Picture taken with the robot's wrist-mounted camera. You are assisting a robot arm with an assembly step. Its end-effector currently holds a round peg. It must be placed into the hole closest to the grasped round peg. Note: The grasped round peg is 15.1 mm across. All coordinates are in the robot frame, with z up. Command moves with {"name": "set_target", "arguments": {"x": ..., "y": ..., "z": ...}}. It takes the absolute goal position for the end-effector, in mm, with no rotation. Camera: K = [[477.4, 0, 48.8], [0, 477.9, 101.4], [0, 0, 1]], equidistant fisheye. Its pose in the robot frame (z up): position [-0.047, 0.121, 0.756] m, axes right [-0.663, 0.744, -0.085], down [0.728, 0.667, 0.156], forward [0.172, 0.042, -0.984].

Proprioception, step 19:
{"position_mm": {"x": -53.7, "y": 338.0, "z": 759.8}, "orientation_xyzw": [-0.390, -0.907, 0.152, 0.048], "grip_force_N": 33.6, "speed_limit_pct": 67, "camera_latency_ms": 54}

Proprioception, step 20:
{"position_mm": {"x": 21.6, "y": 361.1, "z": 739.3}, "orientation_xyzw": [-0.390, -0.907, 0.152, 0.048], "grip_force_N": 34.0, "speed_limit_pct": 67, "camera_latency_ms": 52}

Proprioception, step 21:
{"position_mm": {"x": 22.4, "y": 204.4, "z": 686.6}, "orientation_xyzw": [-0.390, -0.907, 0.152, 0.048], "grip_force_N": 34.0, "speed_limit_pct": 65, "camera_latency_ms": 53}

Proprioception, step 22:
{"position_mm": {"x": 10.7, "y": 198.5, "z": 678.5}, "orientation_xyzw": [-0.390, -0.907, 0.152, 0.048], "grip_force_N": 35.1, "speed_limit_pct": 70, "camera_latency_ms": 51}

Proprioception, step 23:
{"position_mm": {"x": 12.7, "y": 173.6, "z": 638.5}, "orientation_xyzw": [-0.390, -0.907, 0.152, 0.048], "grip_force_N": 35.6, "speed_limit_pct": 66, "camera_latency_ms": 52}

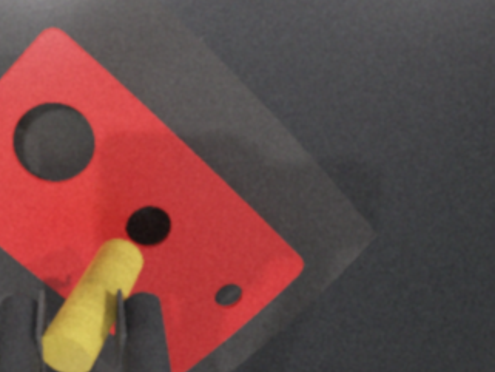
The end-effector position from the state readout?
{"x": 12.7, "y": 173.6, "z": 638.5}
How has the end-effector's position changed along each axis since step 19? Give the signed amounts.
{"x": 66.4, "y": -164.4, "z": -121.3}
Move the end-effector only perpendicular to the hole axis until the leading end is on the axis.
{"name": "set_target", "arguments": {"x": 1.5, "y": 177.4, "z": 638.5}}
